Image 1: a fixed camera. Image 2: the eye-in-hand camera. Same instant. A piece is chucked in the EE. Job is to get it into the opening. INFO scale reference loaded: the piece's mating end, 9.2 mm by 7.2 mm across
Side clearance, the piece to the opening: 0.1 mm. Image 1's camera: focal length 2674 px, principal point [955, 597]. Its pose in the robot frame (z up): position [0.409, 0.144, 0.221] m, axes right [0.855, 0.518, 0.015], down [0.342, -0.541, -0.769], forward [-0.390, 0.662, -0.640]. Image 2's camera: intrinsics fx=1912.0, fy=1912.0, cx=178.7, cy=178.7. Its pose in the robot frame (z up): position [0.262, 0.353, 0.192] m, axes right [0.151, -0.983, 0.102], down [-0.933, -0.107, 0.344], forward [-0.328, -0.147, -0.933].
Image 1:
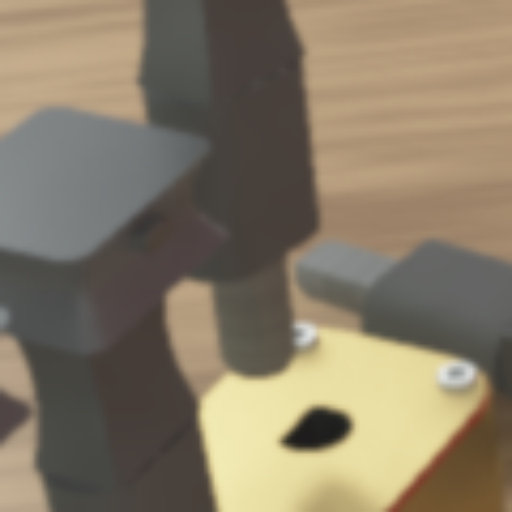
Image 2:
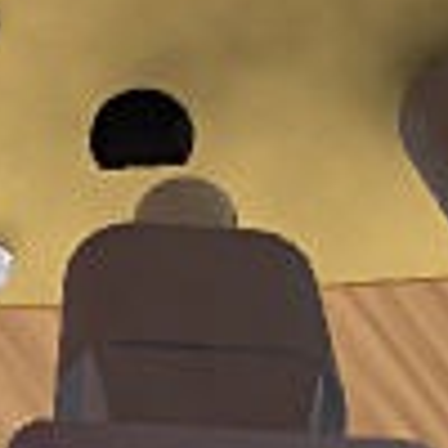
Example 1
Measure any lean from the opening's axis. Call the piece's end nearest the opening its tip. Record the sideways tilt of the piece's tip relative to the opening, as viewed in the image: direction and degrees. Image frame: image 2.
Right, 4°

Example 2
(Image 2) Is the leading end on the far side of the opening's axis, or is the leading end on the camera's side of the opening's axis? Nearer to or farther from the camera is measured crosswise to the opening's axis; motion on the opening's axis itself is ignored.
far side

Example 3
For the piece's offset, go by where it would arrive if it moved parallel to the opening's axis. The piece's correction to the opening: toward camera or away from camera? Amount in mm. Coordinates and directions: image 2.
Toward camera, 4.6 mm.

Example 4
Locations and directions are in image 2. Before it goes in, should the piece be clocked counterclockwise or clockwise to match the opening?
counterclockwise
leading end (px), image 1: [260, 364]
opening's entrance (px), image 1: [313, 429]
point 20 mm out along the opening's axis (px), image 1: [290, 291]
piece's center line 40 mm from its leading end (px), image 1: [220, 53]
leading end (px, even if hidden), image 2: [184, 218]
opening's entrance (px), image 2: [142, 138]
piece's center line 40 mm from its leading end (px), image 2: [201, 433]
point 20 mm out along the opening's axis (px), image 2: [162, 217]
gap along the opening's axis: 10.3 mm
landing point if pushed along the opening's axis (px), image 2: [172, 177]
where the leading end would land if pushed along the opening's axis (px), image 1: [272, 433]
